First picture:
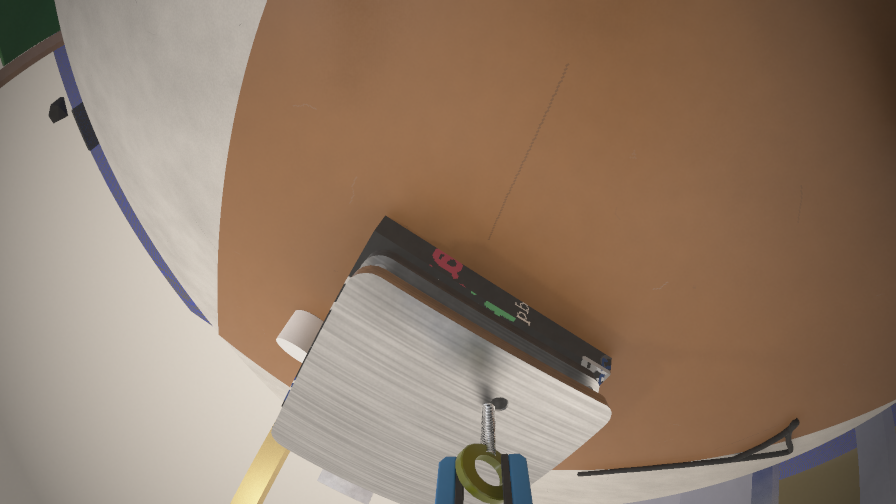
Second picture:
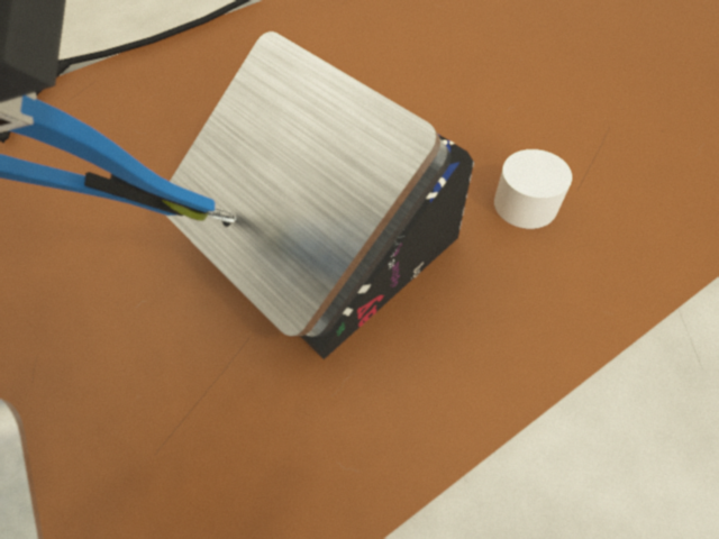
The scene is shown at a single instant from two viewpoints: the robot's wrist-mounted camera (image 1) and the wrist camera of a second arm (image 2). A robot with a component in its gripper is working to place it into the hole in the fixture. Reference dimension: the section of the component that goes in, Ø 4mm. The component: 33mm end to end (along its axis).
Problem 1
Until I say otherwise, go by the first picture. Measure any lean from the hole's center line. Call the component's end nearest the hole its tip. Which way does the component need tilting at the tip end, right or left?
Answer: Left
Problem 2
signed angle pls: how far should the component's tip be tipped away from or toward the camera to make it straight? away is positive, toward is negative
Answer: -4°
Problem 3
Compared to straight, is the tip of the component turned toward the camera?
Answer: No
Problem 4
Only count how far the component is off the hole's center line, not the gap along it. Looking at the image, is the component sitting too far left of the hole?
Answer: Yes
